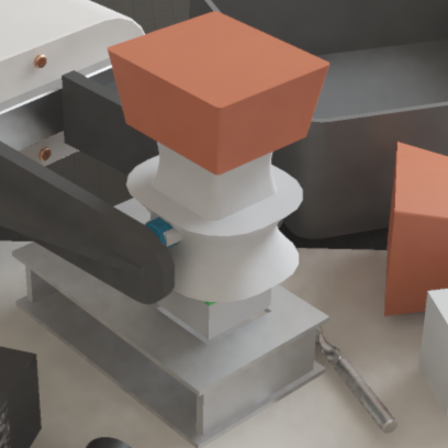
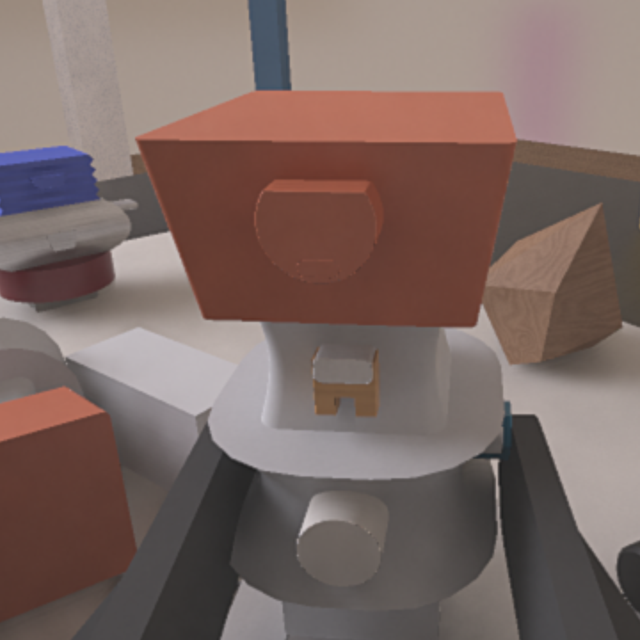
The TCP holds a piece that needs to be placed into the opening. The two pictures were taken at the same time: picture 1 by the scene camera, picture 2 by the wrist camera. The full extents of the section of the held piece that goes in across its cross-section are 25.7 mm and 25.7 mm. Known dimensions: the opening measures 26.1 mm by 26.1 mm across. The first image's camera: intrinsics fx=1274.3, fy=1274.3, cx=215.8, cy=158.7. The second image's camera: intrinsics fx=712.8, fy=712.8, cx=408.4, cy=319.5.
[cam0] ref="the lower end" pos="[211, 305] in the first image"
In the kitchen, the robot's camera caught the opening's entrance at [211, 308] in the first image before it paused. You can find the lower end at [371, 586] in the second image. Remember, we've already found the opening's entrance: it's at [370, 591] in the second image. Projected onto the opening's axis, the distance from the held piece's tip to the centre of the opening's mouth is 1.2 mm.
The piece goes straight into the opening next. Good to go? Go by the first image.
Yes. It's lined up and straight, so guide it straight in.

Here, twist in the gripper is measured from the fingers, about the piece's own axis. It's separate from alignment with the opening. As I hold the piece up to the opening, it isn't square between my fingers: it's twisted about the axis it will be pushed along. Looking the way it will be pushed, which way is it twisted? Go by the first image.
Clockwise
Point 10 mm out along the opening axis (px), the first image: [212, 281]
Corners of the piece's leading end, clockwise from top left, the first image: [155, 302], [214, 273], [267, 307], [208, 339]
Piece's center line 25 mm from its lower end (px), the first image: [213, 237]
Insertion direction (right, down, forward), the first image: [-0.02, 0.87, 0.50]
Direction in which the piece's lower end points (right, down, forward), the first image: [-0.02, 0.87, 0.50]
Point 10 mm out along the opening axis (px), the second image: [369, 548]
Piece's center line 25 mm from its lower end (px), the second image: [367, 473]
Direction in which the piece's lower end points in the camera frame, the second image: [0.01, 0.91, 0.41]
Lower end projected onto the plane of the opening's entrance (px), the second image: [371, 591]
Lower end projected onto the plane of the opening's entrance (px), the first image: [211, 308]
